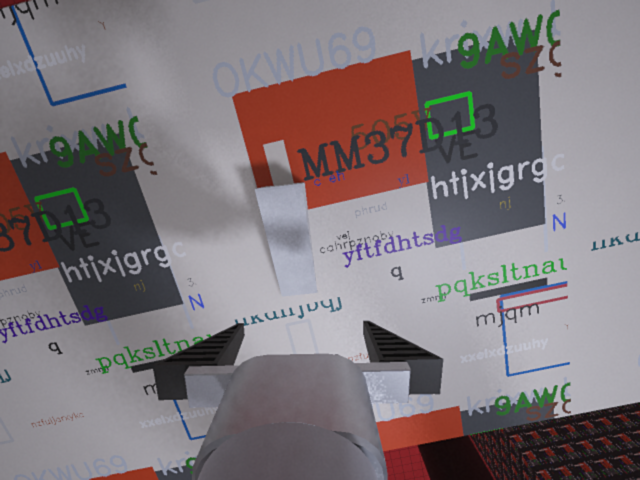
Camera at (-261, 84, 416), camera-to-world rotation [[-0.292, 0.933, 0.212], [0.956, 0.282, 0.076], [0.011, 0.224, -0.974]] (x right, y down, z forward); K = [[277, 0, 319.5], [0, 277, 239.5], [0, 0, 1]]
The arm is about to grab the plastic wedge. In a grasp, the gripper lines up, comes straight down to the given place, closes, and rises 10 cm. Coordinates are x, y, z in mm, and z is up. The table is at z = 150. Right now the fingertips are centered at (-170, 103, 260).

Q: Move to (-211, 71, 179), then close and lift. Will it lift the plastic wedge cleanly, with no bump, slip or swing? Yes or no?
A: Yes

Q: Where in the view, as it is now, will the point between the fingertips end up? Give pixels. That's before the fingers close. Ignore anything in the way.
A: (286, 227)

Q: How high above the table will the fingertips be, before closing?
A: 29 mm

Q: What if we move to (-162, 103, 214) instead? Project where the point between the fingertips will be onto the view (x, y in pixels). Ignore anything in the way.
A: (303, 305)

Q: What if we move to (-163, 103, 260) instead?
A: (300, 337)

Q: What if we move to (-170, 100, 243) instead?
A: (300, 313)

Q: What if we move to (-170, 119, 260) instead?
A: (327, 334)
